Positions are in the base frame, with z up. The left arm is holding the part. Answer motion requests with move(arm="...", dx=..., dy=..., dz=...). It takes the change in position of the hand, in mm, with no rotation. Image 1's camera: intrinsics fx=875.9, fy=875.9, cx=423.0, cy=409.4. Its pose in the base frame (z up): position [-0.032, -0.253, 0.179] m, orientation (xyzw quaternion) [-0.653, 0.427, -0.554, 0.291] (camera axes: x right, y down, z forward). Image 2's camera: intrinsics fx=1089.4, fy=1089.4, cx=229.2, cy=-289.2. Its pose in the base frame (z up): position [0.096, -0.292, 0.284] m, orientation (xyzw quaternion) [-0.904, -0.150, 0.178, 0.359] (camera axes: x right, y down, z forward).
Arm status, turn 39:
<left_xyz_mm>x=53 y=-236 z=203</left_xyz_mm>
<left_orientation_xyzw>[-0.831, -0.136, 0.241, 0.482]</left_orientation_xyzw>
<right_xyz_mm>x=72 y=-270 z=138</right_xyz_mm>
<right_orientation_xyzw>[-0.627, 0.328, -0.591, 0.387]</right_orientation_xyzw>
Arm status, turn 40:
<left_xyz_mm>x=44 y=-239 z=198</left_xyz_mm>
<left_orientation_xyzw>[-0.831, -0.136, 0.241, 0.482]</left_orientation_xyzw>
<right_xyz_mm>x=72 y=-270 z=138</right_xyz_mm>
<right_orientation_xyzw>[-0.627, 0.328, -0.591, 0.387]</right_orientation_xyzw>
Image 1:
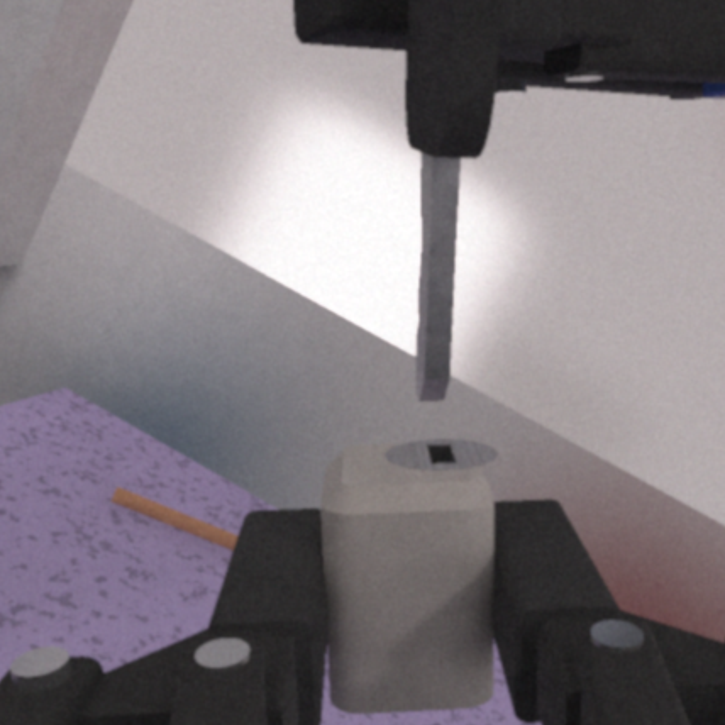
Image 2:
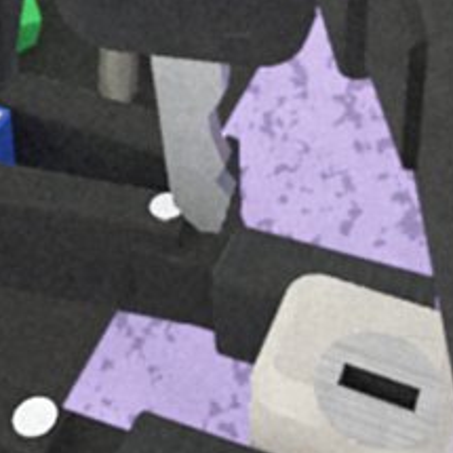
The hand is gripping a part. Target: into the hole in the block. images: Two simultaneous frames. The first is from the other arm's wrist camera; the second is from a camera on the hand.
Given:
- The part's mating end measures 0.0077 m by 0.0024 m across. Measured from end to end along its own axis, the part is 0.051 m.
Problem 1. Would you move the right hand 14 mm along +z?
move(arm="right", dx=0, dy=0, dz=14)

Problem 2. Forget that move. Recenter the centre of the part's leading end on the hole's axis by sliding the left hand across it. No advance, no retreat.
move(arm="left", dx=20, dy=-1, dz=0)
